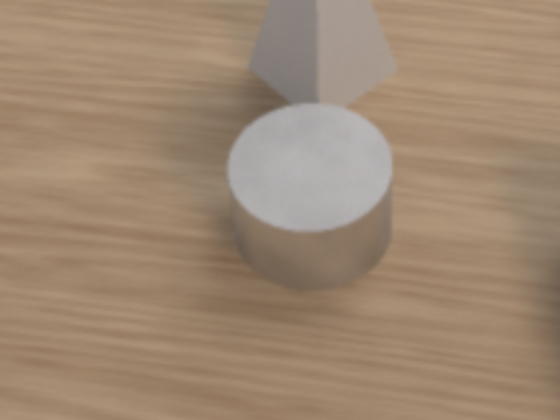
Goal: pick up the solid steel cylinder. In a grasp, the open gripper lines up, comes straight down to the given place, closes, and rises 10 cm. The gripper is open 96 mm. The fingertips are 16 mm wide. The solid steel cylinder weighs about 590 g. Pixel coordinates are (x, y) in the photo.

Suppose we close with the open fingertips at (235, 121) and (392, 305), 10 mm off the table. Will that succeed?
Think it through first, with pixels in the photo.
Way in: clear.
The fingers overlap it by 23 mm from their tips.
Width at the pads: 53 mm
Once gripped, the pads press on it head-on.
Weight: about 590 g
Center of mass: (311, 197), 0 mm horizontally from the middle of where it's gripped
The pads can hold that.
Answer: Yes
